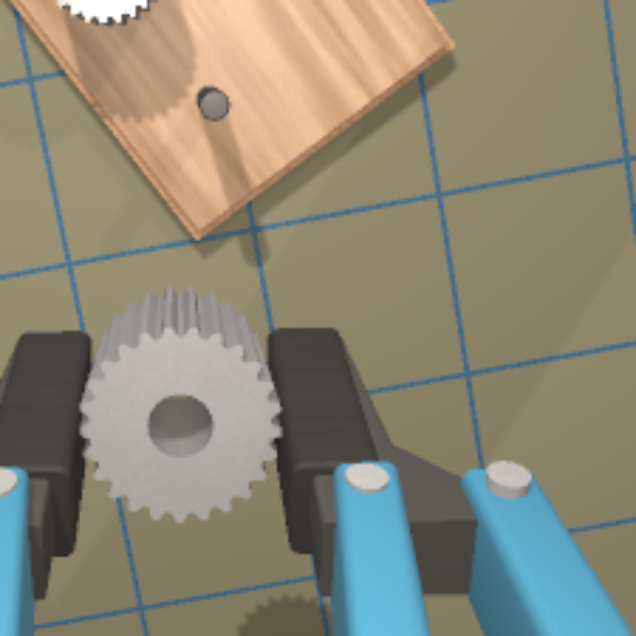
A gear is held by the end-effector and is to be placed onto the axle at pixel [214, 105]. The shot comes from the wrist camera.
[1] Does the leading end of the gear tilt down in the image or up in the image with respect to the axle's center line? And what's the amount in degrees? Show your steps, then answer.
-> Leading end at [179, 370]
20 mm back along its center line: [180, 416]
If it were straight, that would be at [180, 419]
The difference has a component of 2.4 px up in the image
At about 7.64 px/mm, that's 2.4 / 7.64 = 0.3 mm
Its rear end leans asin(0.3 / 20) = 1° that way, so its leading end points down in the image
Answer: 1° down
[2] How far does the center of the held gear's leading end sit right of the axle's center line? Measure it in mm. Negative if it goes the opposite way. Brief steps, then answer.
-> Leading end at [179, 370], axle at [214, 105]
Gap along the axis ≈ 51.3 mm
Pushed straight on, it lands at [178, 290]
Its miss has a component of 35.5 px left
Scale that way ≈ 5.19 px/mm
Offset = 35.5 / 5.19 = 6.8 mm
Answer: -6.8
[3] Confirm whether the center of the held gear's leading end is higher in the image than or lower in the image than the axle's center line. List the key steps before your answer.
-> Leading end at [179, 370], axle at [214, 105]
Gap along the axis ≈ 51.3 mm
Pushed straight on, it lands at [178, 290]
Its miss has a component of 185.1 px down in the image
Scale that way ≈ 5.14 px/mm
Offset = 185.1 / 5.14 = 36.0 mm
Answer: Lower
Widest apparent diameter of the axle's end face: 31 px
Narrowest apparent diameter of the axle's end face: 31 px
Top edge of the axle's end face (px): [214, 89]
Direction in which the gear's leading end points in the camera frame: [0.00, -0.12, 0.99]
